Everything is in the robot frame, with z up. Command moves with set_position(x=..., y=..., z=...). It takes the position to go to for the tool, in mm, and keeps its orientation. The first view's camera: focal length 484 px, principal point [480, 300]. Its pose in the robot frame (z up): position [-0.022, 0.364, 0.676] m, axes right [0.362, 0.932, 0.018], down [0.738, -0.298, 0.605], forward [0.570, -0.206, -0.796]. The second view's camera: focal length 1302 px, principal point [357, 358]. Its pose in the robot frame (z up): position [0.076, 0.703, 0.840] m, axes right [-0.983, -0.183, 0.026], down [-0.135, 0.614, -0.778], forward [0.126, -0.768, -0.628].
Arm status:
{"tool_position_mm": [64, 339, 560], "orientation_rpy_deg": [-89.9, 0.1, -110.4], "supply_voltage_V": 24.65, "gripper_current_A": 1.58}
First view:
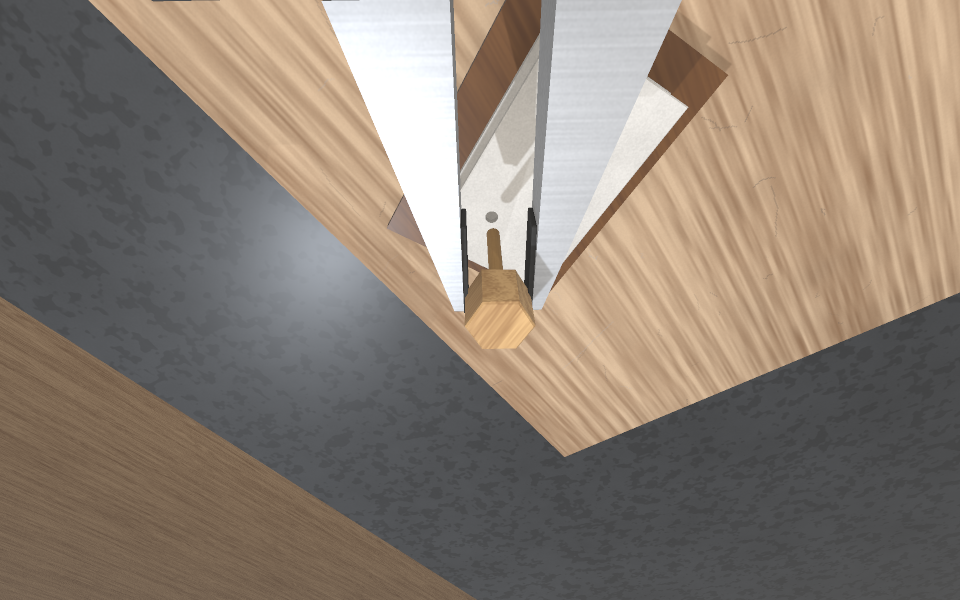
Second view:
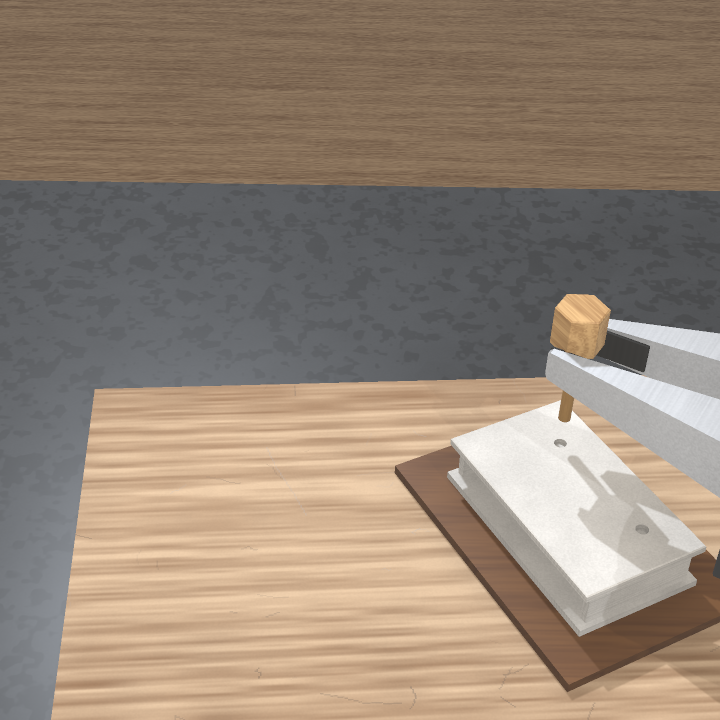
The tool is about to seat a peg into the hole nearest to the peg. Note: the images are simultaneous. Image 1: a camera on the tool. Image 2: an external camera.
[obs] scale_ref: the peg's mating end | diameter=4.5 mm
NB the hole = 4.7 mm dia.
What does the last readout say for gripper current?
1.58 A
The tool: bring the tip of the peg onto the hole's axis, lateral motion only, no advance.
set_position(x=64, y=339, z=560)
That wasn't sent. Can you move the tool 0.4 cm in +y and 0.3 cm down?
set_position(x=64, y=343, z=557)
